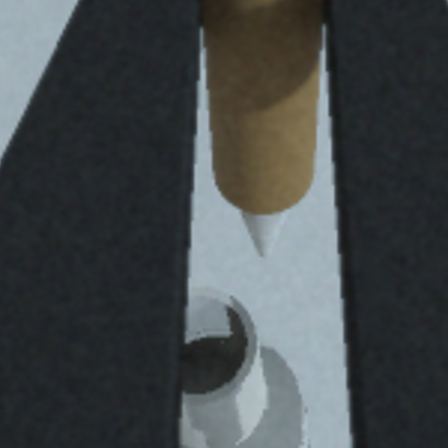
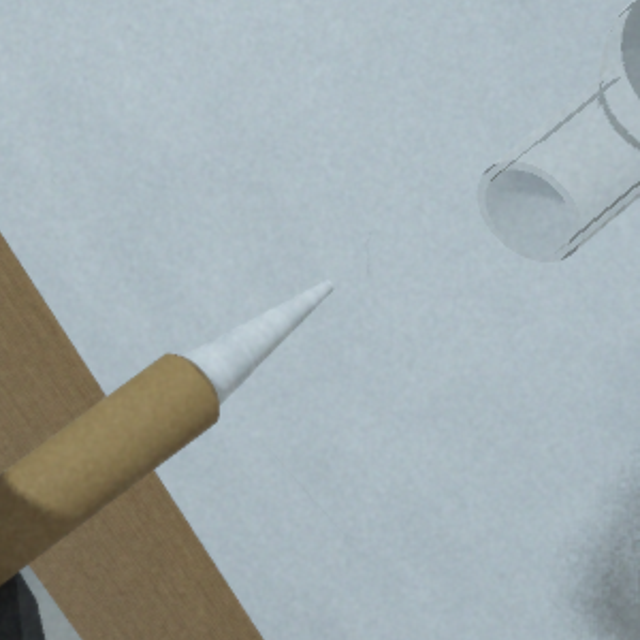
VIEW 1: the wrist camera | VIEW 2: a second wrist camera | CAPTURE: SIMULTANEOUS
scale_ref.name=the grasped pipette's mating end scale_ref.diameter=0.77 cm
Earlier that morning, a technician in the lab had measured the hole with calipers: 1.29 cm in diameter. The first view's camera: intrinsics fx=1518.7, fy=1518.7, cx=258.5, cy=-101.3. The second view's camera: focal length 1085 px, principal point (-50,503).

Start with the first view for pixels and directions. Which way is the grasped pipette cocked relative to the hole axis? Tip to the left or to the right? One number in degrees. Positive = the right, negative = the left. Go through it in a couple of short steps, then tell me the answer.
Tip at (264,251)
50 mm back along its center line: (262,31)
If it were straight, that would be at (235,31)
The difference has a component of 27.0 px to the right
At about 11.69 px/mm, that's 27.0 / 11.69 = 2.3 mm
Its tail end leans asin(2.3 / 50) = 3° that way, so its tip points to the left
So: -3

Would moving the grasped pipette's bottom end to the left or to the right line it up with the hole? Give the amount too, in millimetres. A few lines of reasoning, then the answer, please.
Tip at (264,251), hole at (197,344)
Gap along the axis ≈ 30.2 mm
Pushed straight in, it lands at (275,339)
Its miss has a component of 77.5 px to the right
Scale that way ≈ 7.77 px/mm
Offset = 77.5 / 7.77 = 10.0 mm
So: 10.0 mm left
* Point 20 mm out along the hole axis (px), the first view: (183,289)
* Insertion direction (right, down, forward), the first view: [0.05, 0.57, 0.82]
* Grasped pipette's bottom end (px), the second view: (329,285)
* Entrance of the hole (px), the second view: (527,212)
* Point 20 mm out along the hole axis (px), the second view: (417,303)
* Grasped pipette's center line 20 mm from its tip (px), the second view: (205,377)
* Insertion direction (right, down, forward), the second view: [0.77, -0.62, 0.14]
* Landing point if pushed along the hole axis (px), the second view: (503,144)
